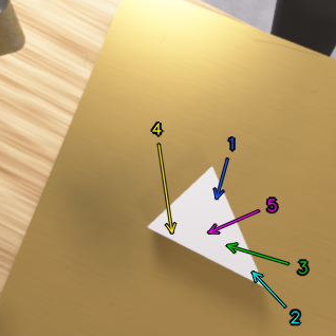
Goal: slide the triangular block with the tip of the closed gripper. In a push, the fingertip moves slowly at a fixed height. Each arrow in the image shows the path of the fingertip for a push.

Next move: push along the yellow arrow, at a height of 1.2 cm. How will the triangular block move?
It slides, and turns counterclockwise by about 30° (seen from above).
